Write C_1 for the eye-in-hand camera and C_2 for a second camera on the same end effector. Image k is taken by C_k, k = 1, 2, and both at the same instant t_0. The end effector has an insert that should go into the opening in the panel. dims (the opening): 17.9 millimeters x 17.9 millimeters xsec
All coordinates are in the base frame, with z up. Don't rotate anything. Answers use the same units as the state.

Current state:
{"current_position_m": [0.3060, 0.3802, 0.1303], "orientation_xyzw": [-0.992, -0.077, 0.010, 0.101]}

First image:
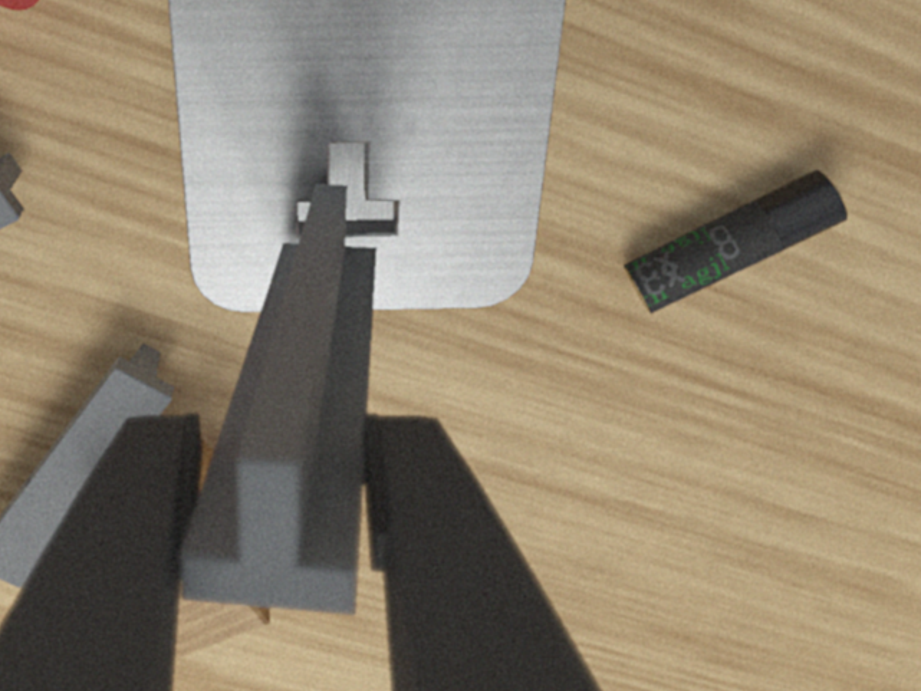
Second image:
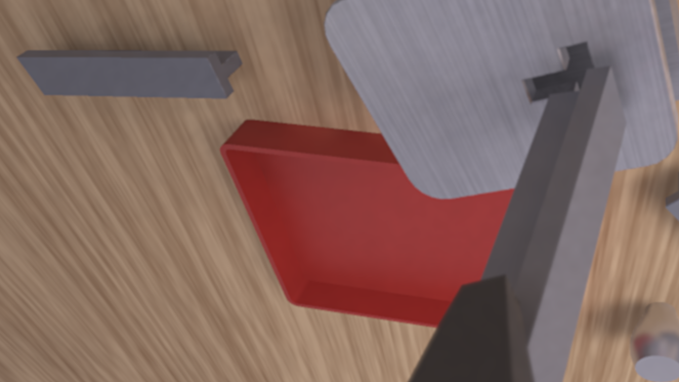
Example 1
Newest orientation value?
[-0.992, -0.077, 0.010, 0.101]
